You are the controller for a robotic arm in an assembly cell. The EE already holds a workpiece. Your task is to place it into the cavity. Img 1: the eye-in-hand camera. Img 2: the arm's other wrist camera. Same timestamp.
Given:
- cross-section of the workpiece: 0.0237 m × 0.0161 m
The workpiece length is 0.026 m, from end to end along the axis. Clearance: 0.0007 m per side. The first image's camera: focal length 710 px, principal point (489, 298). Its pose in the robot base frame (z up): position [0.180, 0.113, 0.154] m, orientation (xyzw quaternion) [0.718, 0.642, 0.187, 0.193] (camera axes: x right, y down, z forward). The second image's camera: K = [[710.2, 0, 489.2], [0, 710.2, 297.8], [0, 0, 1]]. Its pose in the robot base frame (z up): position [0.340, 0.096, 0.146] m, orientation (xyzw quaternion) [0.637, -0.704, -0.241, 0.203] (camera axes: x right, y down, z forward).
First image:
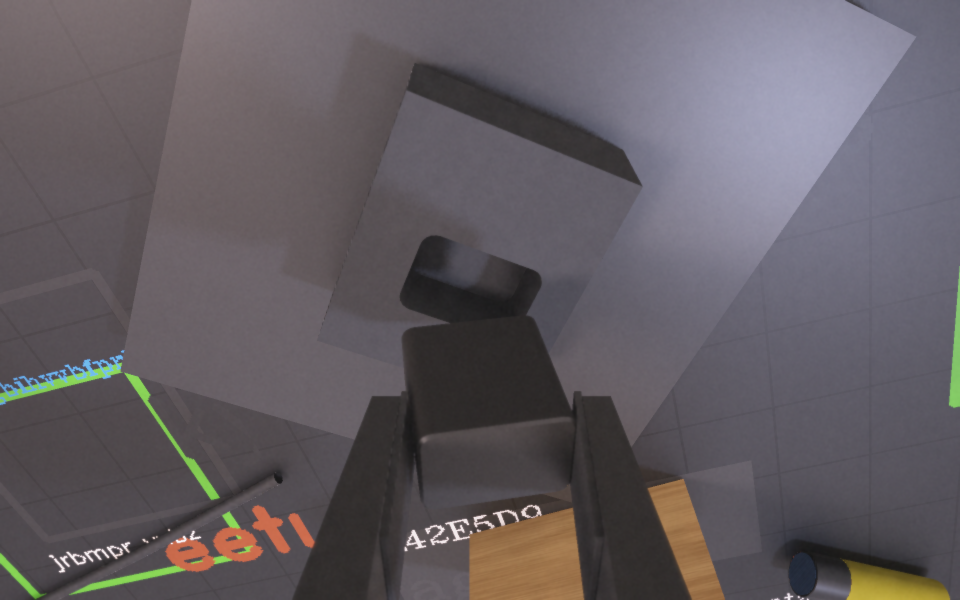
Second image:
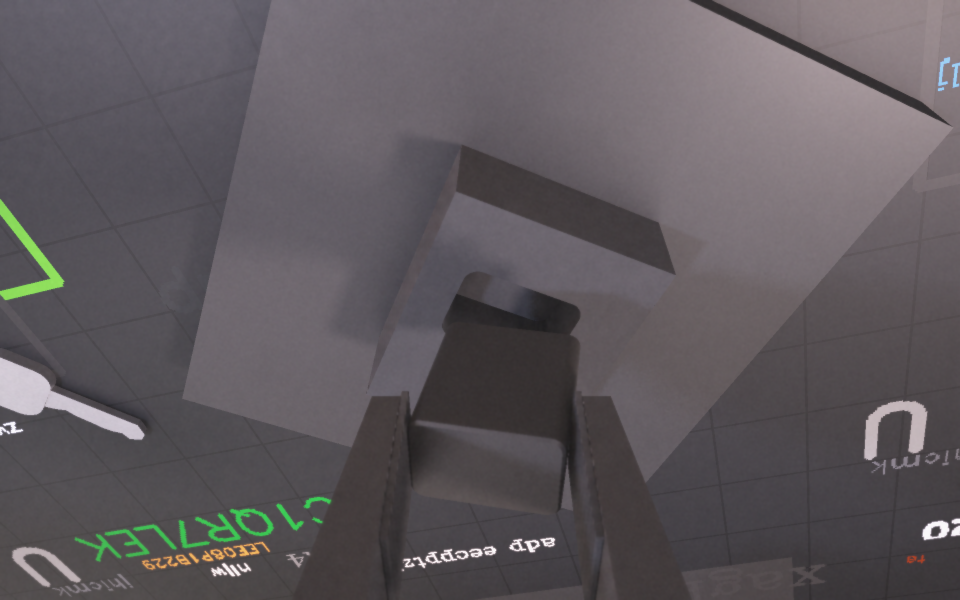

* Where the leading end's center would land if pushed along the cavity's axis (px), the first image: (469, 306)
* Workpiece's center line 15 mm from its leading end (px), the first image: (484, 413)
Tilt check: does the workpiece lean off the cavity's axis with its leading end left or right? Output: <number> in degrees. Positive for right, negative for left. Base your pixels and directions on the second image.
9.5
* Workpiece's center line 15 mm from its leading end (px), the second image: (497, 419)
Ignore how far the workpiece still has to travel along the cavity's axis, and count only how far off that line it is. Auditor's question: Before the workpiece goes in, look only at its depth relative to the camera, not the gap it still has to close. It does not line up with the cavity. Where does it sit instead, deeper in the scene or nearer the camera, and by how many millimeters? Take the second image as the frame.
Nearer the camera, 3.7 mm
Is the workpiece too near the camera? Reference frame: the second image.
Yes
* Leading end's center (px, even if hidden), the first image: (469, 355)
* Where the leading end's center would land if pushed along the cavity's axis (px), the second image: (511, 306)
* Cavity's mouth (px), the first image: (470, 289)
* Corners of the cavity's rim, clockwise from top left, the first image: (425, 230), (547, 275), (511, 343), (395, 304)
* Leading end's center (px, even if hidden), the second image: (512, 363)
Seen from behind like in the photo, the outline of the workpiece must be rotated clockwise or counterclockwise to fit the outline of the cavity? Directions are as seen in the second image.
clockwise
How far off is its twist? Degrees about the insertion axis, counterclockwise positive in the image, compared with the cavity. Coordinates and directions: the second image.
+22.9
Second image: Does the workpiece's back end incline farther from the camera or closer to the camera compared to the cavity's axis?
Closer
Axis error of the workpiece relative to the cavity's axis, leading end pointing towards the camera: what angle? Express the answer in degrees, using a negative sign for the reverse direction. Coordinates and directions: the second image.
-3.7
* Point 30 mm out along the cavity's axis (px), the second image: (511, 431)
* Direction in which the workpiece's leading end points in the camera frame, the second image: [0.19, -0.54, 0.82]
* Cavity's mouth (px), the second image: (510, 320)
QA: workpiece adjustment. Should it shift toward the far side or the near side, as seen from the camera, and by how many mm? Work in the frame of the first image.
Near side, 3.7 mm
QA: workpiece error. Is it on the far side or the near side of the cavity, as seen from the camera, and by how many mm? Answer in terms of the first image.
Far side, 3.7 mm
